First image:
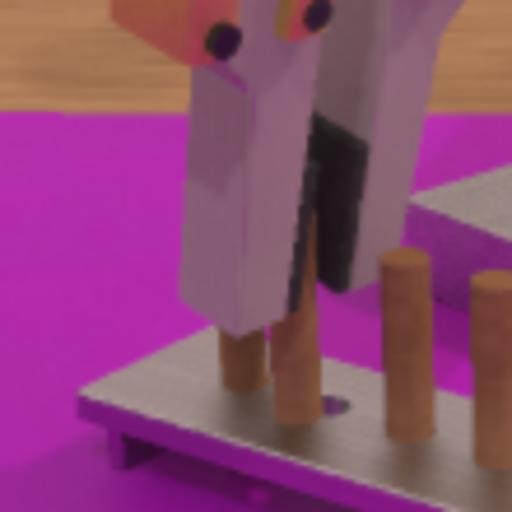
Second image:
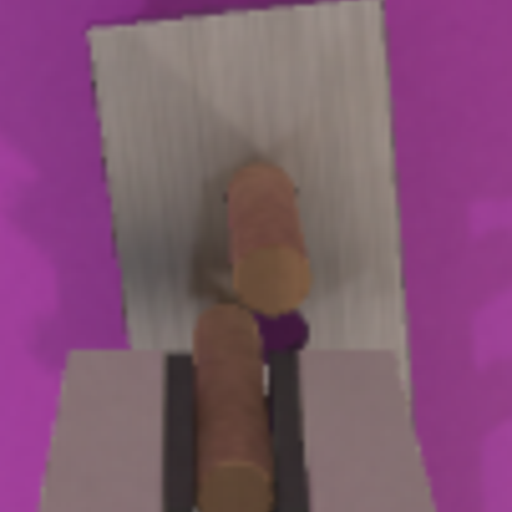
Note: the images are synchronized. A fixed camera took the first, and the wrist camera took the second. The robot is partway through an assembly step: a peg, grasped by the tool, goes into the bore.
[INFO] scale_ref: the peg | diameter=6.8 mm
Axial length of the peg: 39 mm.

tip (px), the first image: (298,417)
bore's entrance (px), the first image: (325,406)
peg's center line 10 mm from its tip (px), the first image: (294,350)
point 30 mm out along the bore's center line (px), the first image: (315,202)
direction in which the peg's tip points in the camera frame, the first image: [0.04, 0.91, 0.41]
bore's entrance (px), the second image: (275,334)
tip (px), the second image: (226,333)
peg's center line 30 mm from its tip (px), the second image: (233,455)
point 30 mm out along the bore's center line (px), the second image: (290,456)
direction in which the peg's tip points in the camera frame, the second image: [0.00, -0.37, 0.93]
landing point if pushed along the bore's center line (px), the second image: (226,332)
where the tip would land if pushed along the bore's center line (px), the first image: (298,418)

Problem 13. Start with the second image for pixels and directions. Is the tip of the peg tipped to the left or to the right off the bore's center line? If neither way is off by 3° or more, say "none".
none
